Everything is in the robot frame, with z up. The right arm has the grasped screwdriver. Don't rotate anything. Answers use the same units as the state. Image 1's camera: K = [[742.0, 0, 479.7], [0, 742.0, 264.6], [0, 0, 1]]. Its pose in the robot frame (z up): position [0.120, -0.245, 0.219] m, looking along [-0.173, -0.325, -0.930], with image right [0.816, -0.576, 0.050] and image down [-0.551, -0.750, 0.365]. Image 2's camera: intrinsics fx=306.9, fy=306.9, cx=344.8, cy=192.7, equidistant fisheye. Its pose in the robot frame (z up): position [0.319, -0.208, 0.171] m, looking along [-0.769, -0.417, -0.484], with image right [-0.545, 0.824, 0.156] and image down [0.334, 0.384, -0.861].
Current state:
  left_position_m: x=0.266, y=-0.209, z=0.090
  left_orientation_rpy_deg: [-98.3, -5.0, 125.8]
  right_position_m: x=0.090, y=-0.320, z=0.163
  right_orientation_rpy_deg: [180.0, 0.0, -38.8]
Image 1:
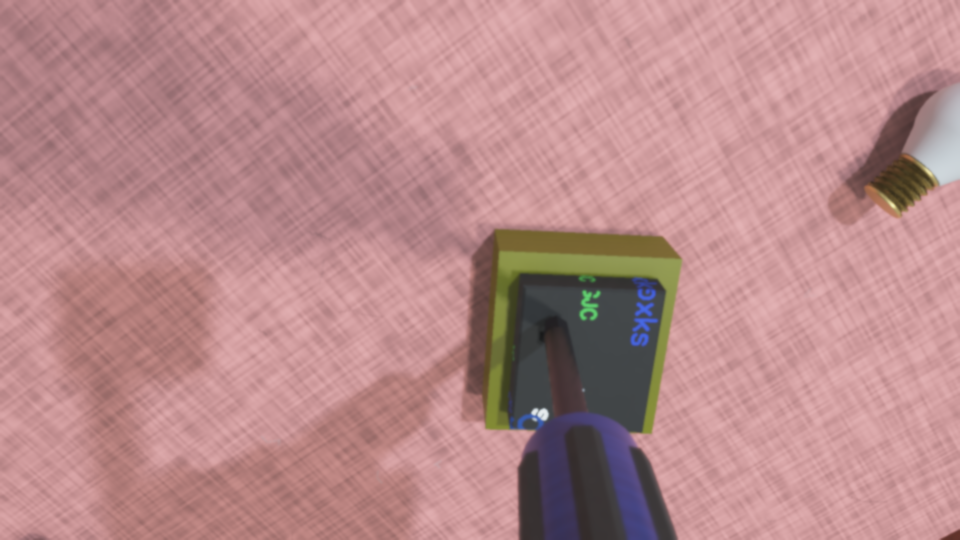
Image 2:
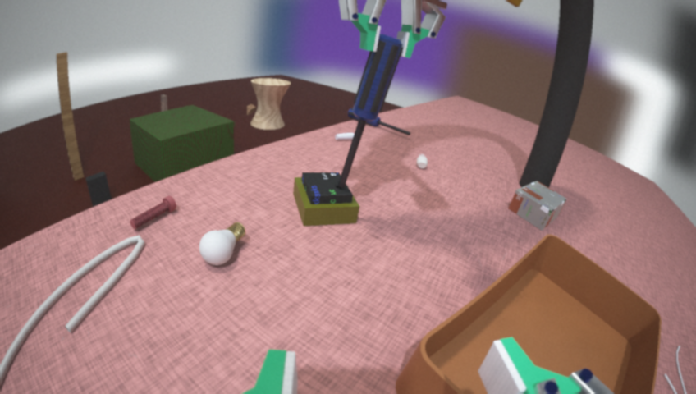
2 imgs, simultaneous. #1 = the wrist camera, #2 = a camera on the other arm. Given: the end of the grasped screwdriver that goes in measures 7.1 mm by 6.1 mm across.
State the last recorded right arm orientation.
[180.0, 0.0, -38.8]
